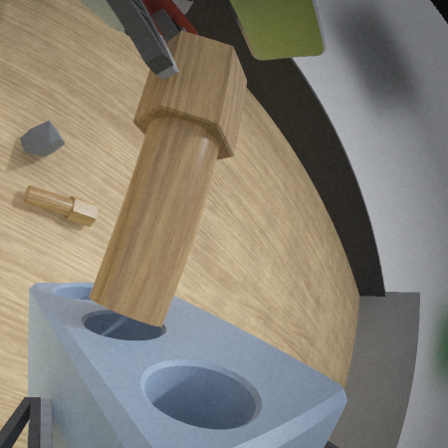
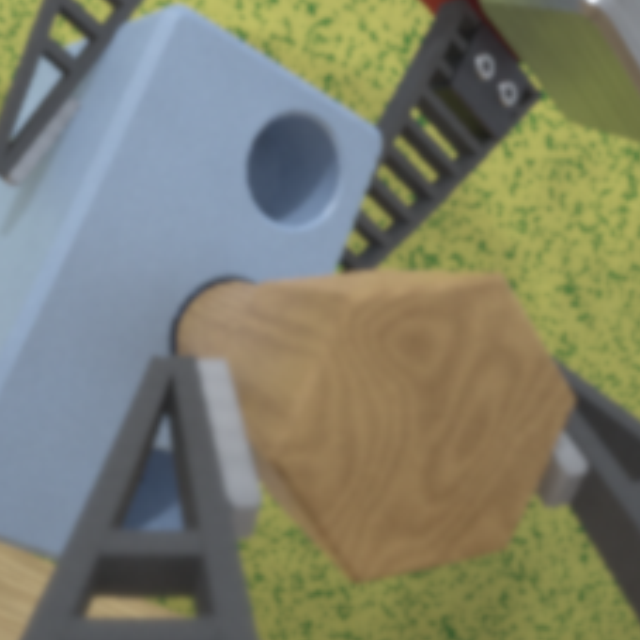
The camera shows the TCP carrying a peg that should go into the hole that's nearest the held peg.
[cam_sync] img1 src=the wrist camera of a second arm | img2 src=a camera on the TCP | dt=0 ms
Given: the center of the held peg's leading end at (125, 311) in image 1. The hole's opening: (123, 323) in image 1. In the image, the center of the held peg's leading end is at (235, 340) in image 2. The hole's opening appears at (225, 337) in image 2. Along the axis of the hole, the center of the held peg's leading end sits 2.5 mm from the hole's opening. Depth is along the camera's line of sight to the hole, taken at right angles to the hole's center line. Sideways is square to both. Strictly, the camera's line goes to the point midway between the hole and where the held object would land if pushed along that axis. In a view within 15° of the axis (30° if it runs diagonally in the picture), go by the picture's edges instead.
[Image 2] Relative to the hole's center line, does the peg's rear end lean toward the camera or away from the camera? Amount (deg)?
Toward, 18 degrees

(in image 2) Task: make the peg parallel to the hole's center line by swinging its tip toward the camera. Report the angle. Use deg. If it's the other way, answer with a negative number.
18

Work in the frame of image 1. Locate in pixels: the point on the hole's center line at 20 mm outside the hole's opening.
(133, 219)

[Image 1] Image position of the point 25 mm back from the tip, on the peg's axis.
(167, 191)

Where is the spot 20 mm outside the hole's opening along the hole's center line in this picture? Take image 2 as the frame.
(311, 368)

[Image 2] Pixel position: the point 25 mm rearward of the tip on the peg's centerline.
(287, 365)

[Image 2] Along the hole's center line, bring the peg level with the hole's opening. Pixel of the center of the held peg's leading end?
(225, 336)

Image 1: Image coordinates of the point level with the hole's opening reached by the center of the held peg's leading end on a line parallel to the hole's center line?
(124, 323)
